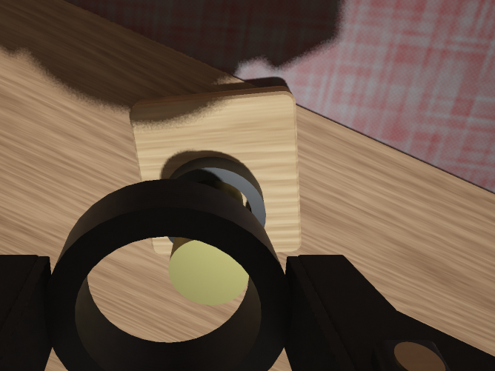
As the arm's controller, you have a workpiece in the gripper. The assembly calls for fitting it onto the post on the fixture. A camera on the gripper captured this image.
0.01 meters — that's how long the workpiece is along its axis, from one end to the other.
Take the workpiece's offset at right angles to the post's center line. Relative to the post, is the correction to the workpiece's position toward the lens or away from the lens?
Away from the lens

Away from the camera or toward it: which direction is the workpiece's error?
Toward the camera.

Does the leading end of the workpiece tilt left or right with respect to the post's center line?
Left

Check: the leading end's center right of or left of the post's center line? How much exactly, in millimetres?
Left, 8.4 mm

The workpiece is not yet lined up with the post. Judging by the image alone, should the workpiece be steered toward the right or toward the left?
Toward the right

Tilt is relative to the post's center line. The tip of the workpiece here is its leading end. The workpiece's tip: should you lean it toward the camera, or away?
toward

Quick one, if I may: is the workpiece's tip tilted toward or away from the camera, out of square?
Away

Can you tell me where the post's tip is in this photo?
[207, 272]

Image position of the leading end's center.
[168, 277]

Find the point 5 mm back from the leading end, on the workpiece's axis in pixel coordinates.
[168, 297]

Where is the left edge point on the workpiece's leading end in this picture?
[60, 269]

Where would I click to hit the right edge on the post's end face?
[248, 279]

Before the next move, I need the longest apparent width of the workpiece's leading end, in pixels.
215 px

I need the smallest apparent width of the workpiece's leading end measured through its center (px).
183 px

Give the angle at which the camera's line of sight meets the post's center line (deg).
39°

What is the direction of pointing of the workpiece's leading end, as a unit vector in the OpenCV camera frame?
[0.00, -0.28, 0.96]

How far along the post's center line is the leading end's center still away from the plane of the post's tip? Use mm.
37.9 mm

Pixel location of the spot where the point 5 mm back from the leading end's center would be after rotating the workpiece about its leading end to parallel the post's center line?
[163, 298]

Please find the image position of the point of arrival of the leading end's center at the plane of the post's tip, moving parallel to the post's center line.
[187, 178]
